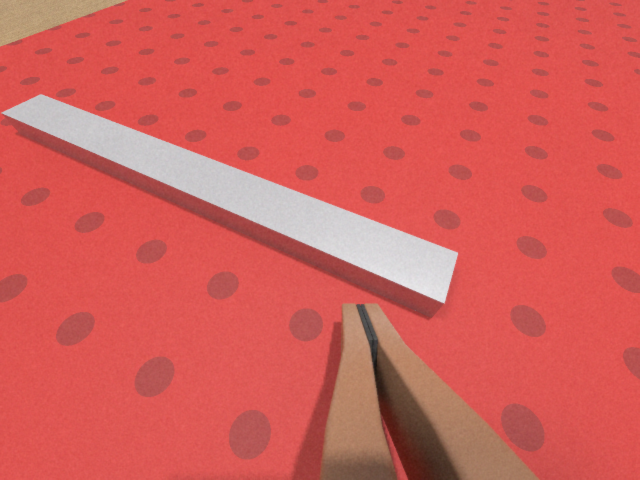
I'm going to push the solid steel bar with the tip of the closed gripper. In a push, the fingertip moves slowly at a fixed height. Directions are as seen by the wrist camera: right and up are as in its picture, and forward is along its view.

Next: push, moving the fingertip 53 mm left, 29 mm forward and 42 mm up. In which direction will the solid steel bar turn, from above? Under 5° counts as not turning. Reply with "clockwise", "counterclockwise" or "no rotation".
no rotation
